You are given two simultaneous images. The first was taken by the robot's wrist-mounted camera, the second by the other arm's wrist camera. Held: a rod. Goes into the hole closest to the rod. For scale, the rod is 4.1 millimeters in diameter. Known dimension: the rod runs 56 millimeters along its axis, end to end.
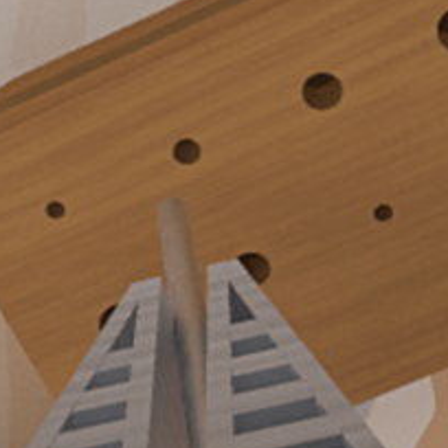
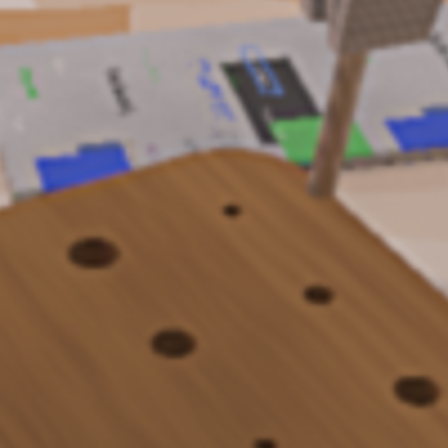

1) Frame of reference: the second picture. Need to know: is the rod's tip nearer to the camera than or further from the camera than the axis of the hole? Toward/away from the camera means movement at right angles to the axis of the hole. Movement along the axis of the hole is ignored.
further
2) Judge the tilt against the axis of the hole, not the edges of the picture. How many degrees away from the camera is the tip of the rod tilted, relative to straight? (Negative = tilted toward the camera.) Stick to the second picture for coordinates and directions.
5°
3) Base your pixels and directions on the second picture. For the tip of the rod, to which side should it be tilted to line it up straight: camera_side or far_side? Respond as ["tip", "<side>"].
["tip", "camera_side"]
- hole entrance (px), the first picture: [186, 151]
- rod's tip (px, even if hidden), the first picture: [171, 208]
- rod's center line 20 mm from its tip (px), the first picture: [183, 281]
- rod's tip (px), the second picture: [320, 193]
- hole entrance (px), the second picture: [318, 294]
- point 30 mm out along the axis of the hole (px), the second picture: [329, 109]
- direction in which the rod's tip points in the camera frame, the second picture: [-0.12, 0.85, 0.51]
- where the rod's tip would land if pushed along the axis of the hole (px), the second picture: [315, 286]
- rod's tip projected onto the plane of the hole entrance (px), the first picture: [174, 153]
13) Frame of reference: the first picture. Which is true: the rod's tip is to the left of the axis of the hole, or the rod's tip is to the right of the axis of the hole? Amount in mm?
2 mm left
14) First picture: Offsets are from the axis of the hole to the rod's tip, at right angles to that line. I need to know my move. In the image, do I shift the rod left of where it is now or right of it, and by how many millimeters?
Right of it, 2 mm
